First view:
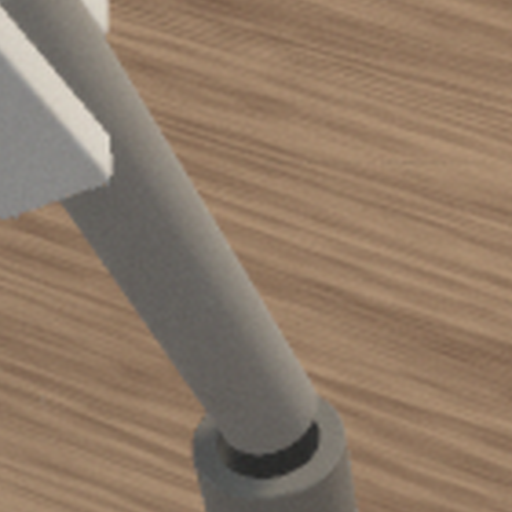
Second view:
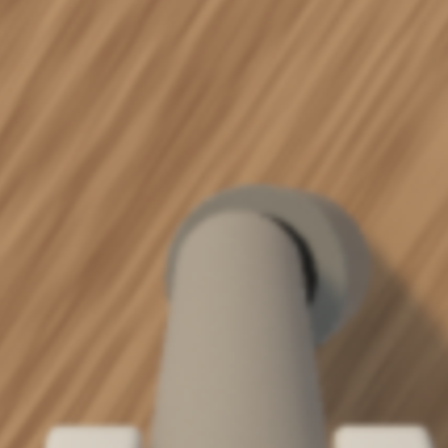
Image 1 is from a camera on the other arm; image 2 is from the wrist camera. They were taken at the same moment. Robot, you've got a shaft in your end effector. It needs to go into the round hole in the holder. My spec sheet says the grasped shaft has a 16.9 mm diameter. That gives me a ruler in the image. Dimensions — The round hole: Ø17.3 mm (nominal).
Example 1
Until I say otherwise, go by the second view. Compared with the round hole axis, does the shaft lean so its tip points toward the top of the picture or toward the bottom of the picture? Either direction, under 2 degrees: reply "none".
Up
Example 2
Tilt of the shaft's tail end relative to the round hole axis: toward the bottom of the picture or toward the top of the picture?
Down
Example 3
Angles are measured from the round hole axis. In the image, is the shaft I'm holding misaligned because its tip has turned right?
No
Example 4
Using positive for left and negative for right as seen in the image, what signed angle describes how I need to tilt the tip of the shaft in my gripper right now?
-8°
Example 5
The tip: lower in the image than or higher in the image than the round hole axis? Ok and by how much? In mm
1.2 mm higher
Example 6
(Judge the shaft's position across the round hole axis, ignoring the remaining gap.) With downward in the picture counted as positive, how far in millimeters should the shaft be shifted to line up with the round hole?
+1.2 mm
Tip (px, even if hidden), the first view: [272, 416]
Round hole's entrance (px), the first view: [268, 439]
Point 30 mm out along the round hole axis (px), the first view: [241, 305]
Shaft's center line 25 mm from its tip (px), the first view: [214, 328]
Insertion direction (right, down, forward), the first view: [0.01, 0.60, 0.80]
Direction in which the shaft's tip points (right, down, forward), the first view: [0.21, 0.44, 0.87]
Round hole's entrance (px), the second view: [255, 276]
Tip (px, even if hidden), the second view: [238, 268]
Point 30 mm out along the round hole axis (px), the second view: [220, 286]
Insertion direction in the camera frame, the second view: [0.15, 0.04, 0.99]
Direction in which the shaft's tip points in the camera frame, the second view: [0.00, -0.18, 0.98]
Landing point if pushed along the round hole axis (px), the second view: [242, 268]
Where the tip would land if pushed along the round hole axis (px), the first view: [275, 431]
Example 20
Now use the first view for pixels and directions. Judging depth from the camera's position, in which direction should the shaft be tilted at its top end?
Away from the camera's position
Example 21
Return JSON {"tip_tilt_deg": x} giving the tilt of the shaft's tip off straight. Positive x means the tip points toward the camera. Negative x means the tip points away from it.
{"tip_tilt_deg": -7}
